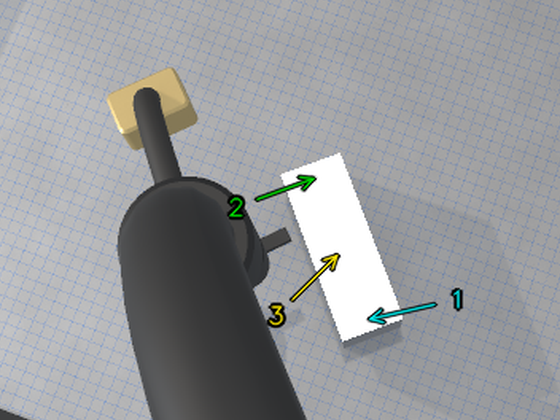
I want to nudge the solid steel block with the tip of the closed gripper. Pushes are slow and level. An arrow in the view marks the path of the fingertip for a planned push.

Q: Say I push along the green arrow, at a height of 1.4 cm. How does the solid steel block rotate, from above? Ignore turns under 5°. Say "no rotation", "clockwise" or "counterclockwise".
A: clockwise

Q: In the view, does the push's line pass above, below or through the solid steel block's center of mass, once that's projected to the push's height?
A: Above it

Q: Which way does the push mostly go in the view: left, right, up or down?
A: right

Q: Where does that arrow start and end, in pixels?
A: From (256, 199) to (313, 178)
